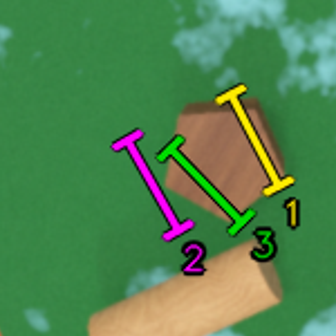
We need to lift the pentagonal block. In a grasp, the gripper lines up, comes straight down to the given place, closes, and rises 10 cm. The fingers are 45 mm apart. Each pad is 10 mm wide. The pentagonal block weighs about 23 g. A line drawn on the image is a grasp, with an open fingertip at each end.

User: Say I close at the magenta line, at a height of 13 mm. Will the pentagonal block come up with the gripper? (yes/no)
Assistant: no
